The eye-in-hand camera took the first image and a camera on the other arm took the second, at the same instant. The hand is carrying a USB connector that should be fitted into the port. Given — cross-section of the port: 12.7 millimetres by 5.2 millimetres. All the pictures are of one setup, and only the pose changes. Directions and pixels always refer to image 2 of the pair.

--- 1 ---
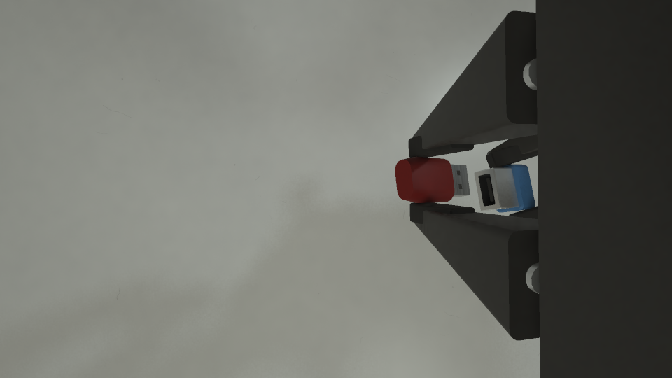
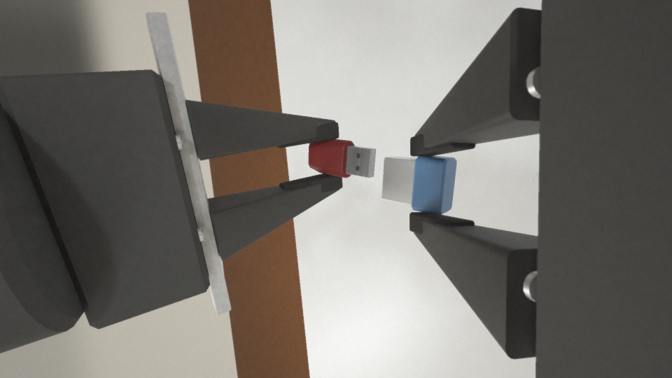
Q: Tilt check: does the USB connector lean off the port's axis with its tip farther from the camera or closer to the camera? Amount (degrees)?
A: farther, 0.7 degrees
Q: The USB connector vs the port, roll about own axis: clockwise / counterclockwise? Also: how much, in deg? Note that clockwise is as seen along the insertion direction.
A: clockwise, 1.1 degrees
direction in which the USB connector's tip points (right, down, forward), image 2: [0.78, 0.18, -0.60]

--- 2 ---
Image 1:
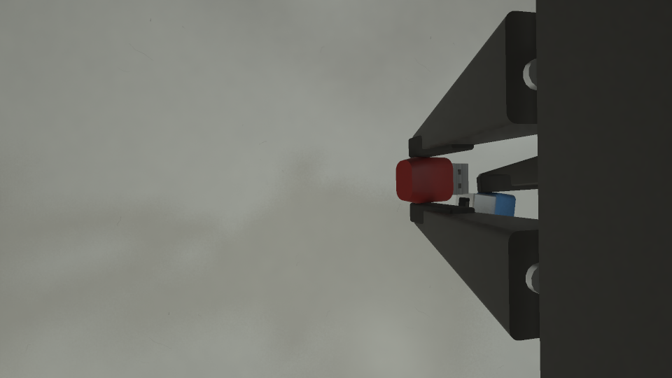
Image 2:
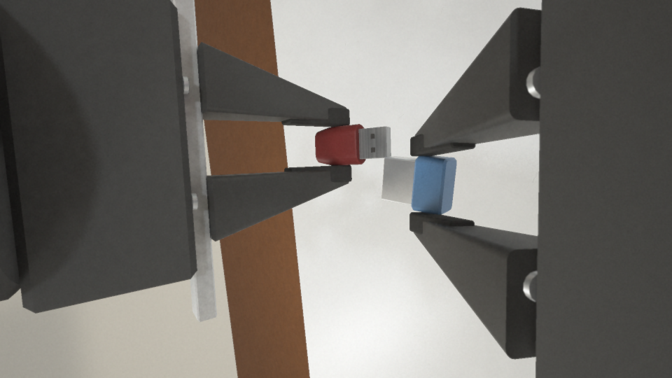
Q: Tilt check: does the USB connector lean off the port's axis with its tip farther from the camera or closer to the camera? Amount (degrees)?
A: farther, 4.7 degrees
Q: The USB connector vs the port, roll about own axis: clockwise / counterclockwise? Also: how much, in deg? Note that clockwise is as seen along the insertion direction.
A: counterclockwise, 2.5 degrees
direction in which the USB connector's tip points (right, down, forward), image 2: [0.83, 0.01, -0.55]

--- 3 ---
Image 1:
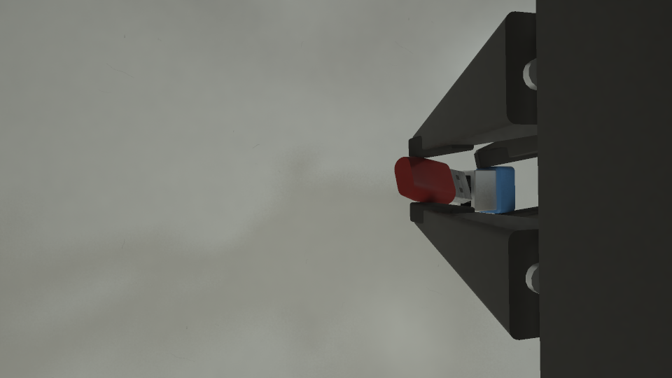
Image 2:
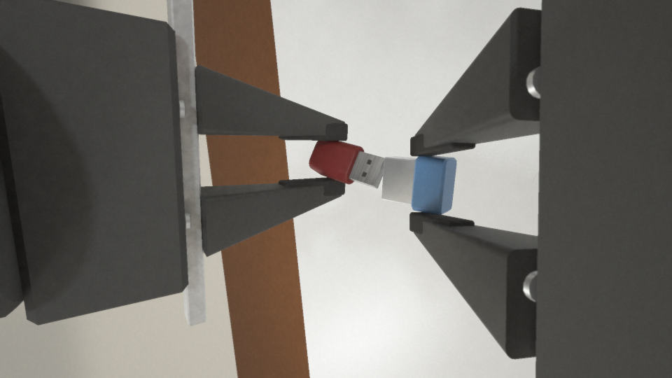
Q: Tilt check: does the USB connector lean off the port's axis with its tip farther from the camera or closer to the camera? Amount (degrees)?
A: farther, 4.9 degrees
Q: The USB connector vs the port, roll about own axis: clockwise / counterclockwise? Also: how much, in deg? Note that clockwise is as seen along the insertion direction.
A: counterclockwise, 22.8 degrees
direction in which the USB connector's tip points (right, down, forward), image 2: [0.80, 0.29, -0.53]

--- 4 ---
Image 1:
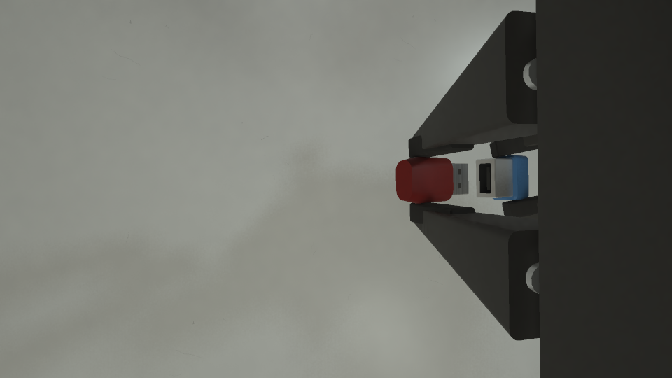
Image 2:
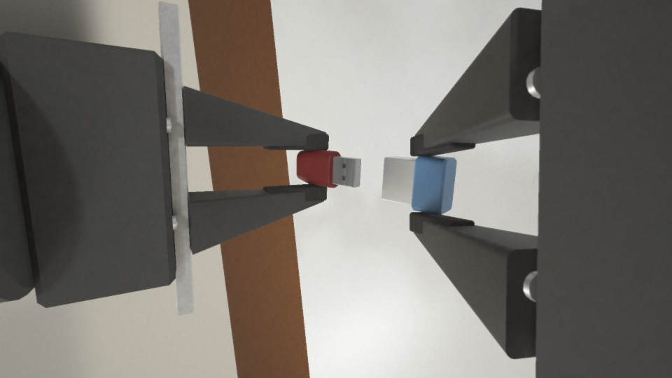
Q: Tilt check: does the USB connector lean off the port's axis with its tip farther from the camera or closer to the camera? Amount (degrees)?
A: 0.0 degrees
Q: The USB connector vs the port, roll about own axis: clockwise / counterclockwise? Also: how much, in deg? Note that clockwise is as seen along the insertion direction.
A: 0.0 degrees
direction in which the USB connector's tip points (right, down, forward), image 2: [0.78, 0.15, -0.61]

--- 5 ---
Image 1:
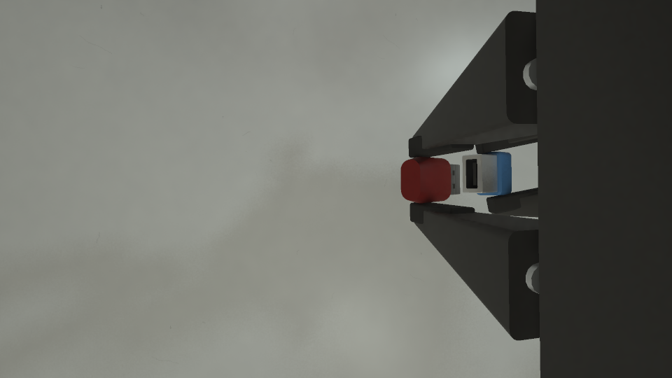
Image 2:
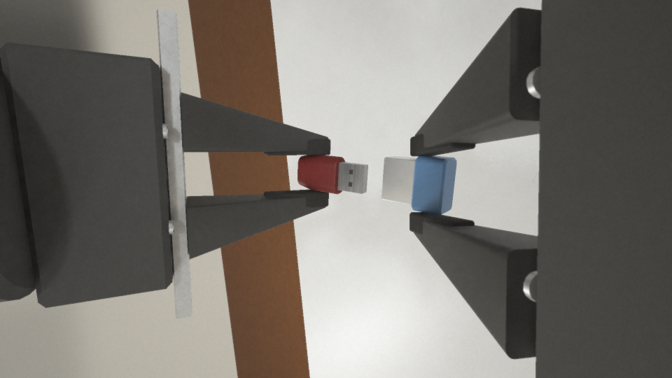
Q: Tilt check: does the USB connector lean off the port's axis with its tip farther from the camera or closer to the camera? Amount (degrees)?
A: farther, 7.0 degrees
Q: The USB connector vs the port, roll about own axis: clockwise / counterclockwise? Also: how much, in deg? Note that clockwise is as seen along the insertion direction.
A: 0.0 degrees
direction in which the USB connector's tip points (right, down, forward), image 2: [0.85, 0.14, -0.51]

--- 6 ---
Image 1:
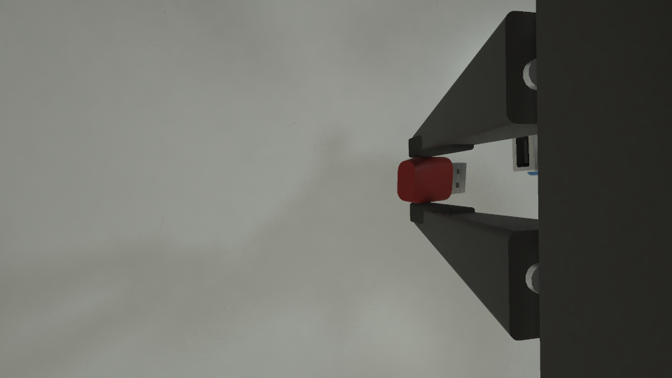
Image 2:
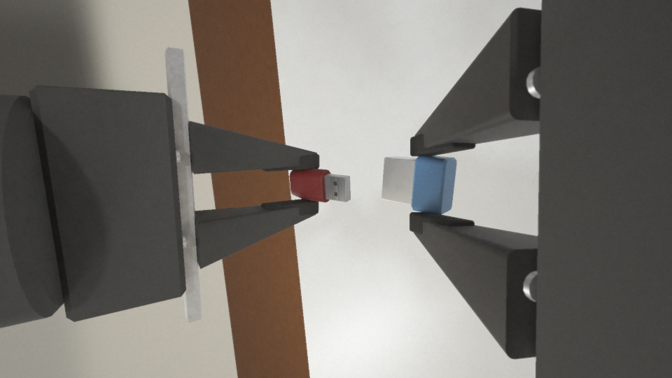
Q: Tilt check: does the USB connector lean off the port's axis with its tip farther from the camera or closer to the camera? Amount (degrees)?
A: farther, 5.4 degrees
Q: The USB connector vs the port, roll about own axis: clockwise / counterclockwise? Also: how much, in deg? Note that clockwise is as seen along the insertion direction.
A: clockwise, 6.8 degrees
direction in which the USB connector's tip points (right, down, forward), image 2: [0.84, 0.11, -0.53]
